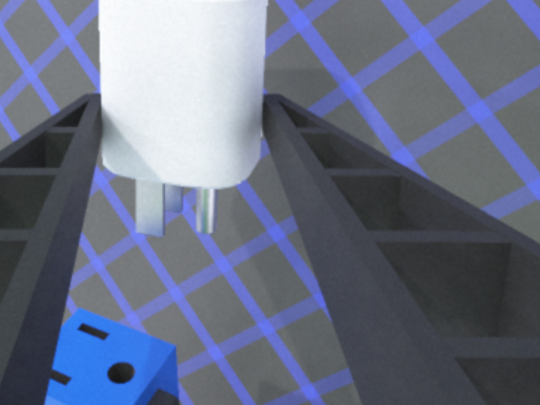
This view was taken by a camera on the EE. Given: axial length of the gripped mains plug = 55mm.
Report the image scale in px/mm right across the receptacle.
5.2

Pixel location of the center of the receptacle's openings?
[95, 361]

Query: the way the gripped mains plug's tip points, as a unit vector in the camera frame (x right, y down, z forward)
[0.00, 0.97, 0.26]

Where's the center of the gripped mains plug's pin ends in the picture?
[181, 226]

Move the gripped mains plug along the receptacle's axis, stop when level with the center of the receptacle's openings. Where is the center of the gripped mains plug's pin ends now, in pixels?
[183, 259]

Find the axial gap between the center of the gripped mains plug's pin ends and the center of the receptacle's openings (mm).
9.4

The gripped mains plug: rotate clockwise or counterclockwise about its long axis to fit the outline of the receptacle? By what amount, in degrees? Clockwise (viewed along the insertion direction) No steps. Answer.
10° clockwise

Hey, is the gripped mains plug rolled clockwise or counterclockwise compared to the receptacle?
counterclockwise

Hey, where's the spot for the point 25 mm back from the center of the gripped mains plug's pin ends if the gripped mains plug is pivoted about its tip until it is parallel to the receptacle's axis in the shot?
[176, 128]

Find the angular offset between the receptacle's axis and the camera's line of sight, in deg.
45

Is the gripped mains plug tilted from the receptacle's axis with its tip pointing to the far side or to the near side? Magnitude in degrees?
7° to the near side

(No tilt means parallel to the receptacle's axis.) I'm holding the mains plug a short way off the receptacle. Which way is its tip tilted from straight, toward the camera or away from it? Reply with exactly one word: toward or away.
toward

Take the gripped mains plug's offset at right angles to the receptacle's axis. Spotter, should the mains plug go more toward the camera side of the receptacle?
Yes

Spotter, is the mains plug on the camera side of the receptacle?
No

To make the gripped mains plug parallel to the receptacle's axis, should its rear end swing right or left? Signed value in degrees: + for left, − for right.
4

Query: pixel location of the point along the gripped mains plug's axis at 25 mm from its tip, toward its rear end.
[182, 122]
